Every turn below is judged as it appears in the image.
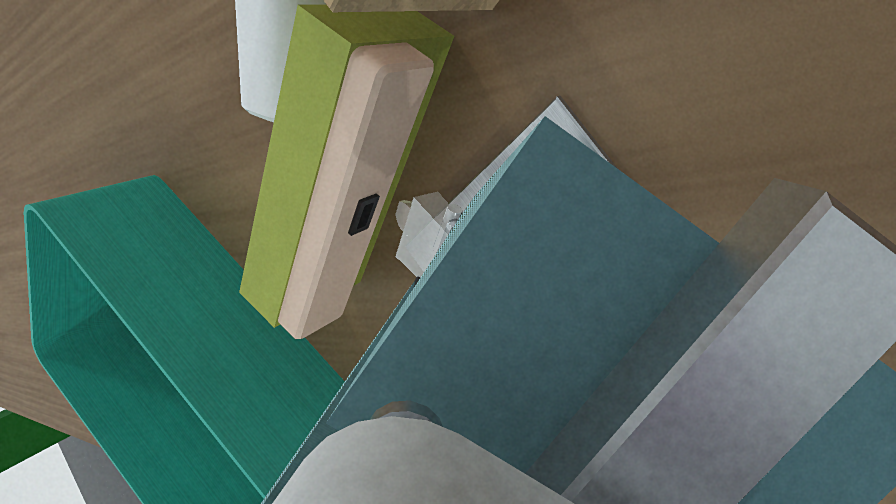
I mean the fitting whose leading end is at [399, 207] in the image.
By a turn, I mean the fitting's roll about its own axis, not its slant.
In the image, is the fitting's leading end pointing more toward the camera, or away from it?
Away
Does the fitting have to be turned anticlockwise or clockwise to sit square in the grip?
Clockwise
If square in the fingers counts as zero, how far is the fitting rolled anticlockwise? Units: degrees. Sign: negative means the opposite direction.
28
